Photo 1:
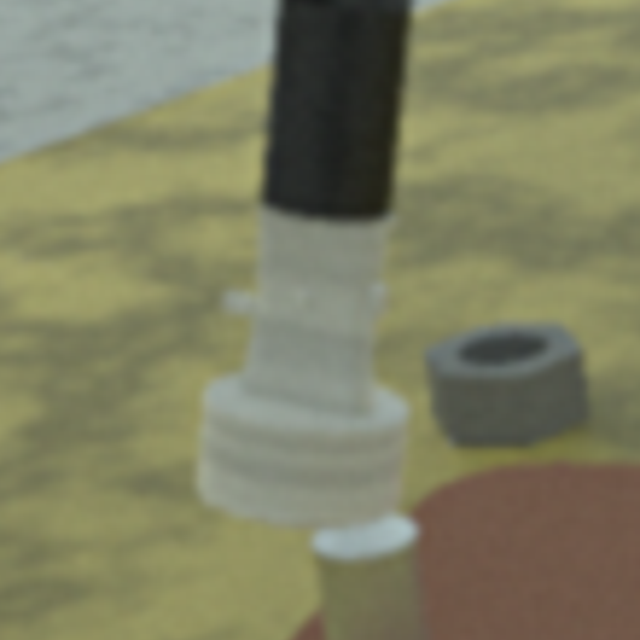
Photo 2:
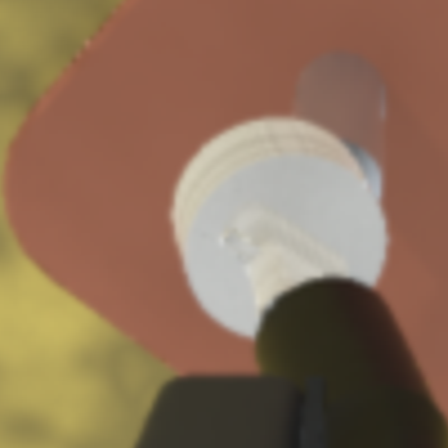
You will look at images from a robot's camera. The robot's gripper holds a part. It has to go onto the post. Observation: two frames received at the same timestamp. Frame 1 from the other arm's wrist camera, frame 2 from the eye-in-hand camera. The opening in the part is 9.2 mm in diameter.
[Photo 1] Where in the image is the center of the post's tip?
(364, 535)
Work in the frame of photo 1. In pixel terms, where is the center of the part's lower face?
(298, 496)
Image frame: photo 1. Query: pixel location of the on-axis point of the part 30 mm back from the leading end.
(333, 130)
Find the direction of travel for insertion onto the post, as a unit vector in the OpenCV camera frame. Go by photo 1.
[0.10, 0.93, 0.36]
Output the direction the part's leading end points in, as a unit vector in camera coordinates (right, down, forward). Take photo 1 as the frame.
[-0.12, 0.95, 0.28]
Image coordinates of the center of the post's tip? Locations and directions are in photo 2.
(332, 184)
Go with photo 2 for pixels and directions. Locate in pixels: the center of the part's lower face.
(270, 207)
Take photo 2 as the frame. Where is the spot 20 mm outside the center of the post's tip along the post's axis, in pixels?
(322, 290)
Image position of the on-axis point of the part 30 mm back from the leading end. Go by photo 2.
(342, 382)
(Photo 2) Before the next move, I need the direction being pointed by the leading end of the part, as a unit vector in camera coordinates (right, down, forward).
[-0.23, -0.34, 0.91]
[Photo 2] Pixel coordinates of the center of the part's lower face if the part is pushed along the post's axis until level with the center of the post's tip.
(273, 185)
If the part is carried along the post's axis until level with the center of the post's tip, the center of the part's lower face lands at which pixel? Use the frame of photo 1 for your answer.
(306, 550)
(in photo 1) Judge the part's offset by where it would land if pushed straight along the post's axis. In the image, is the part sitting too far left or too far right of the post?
Left
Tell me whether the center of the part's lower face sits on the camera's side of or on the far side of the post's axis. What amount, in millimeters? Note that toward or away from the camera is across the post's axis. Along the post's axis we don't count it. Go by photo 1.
Camera's side, 1.2 mm
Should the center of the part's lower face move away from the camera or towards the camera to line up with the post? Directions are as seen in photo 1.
Away
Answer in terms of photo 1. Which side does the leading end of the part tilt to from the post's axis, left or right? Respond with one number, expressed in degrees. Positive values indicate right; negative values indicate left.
-13
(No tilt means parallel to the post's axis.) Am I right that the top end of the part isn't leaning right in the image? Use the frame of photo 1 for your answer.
No
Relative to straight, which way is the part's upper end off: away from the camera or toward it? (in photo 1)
Its upper end is off away from the camera.
